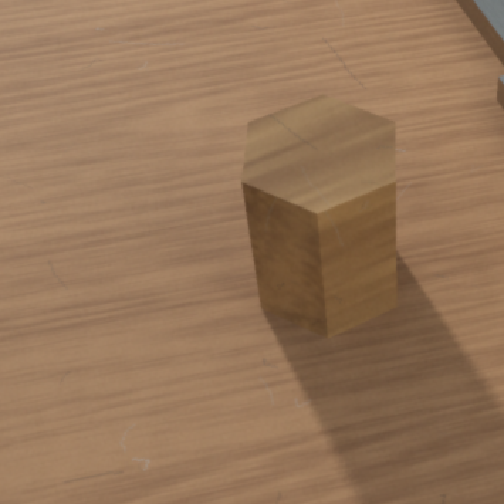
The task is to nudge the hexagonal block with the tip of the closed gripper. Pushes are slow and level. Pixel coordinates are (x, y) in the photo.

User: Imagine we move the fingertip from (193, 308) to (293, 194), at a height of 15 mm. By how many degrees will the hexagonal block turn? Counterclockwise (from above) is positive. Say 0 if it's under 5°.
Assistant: -47
